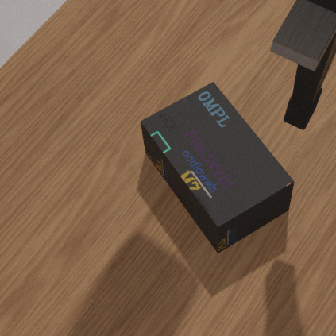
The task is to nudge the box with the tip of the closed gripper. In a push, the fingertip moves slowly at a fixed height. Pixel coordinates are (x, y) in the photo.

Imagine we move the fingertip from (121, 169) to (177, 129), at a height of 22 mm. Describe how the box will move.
It slides, and turns clockwise by about 25° (seen from above).

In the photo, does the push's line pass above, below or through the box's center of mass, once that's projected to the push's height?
Above it

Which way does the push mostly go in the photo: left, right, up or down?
right
